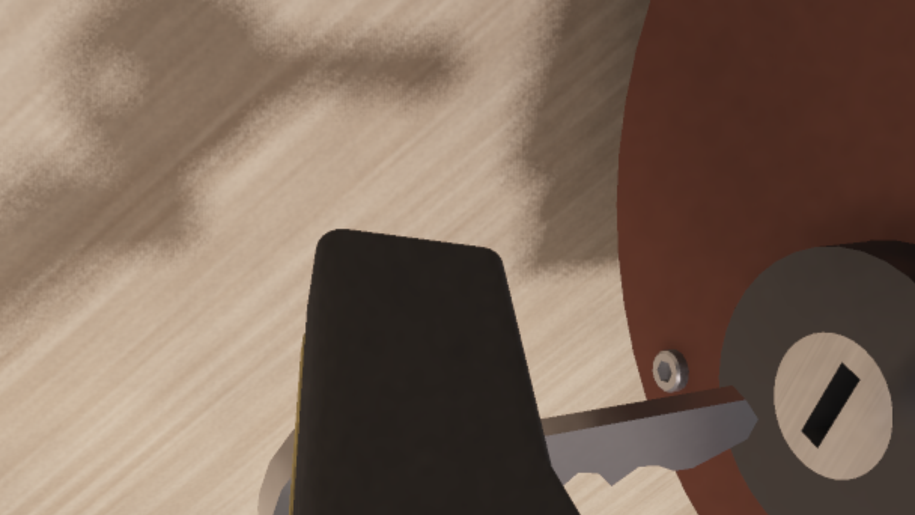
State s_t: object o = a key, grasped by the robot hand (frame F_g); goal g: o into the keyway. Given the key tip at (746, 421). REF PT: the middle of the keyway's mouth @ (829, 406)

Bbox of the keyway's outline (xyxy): [801, 361, 861, 448]
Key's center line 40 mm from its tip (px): (360, 496)
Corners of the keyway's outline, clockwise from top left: (842, 361), (861, 379), (818, 448), (801, 430)
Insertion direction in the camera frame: [0.92, -0.13, 0.37]
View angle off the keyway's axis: 45°
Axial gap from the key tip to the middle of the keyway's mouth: 11 mm
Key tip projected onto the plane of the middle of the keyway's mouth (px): (829, 406)
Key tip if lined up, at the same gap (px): (746, 421)
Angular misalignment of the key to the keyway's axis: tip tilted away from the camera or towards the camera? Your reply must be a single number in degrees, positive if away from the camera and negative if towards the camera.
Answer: 0
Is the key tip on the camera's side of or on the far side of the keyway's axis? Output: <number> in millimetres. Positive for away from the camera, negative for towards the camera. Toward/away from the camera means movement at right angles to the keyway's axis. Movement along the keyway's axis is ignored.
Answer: 0
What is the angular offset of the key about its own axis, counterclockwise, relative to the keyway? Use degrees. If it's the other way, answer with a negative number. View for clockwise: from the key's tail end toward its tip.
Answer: 0
